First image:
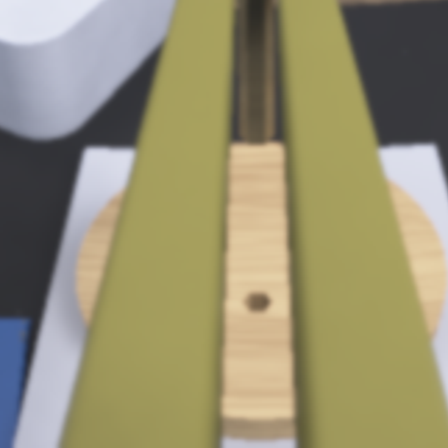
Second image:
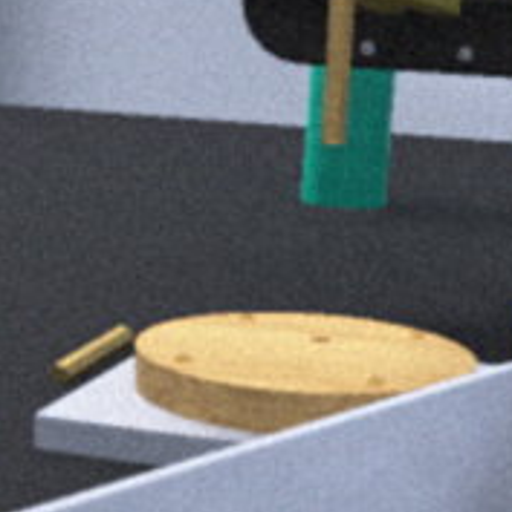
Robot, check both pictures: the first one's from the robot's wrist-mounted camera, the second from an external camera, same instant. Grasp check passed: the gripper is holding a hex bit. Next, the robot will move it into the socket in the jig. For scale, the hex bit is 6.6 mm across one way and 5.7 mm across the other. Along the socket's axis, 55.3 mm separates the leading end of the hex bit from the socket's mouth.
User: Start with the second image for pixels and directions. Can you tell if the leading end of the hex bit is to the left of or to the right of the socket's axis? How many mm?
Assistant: left, 0.2 mm

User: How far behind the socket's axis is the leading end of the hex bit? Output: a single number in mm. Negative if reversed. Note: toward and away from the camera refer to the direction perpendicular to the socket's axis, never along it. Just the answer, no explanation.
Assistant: 0.0

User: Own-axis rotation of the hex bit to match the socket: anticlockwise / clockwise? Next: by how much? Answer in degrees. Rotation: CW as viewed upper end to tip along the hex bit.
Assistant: Unclear from this view: somewhere between 23.0° clockwise and 8.0° anticlockwise. I'd look again from closer, or from another side.
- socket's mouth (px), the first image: [257, 301]
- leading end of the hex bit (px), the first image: [256, 137]
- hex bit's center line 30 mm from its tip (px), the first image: [255, 11]
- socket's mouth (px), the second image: [321, 339]
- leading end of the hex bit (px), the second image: [333, 142]
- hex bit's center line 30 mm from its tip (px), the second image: [340, 30]
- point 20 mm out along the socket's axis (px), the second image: [325, 270]
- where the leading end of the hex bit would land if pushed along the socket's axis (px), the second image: [320, 339]
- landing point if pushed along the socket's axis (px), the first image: [258, 301]
